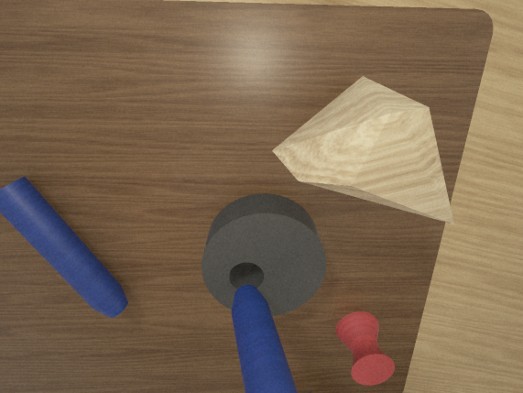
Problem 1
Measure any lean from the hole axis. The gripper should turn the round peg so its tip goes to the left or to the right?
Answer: So the tip goes to the right.
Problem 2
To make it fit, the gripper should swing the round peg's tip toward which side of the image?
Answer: Right
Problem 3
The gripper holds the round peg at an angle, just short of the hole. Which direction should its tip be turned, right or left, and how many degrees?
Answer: Right, 11 degrees
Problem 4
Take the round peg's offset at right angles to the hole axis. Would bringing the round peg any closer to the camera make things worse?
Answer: No
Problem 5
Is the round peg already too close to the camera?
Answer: No
